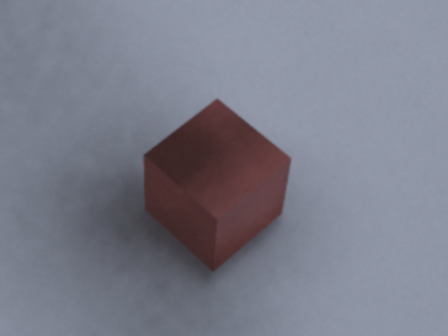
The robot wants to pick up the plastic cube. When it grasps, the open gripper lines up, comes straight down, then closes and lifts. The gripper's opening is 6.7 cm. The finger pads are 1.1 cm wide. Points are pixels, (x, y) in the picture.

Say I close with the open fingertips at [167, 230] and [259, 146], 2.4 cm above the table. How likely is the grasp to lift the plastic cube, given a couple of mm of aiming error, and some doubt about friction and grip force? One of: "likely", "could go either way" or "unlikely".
likely
